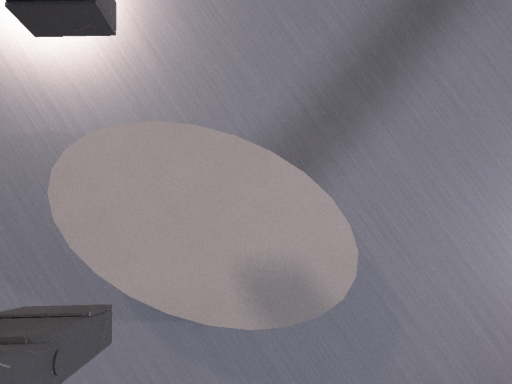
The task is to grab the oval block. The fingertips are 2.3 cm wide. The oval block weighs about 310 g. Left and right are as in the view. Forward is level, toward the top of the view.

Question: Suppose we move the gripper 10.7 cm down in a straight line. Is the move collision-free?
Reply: No
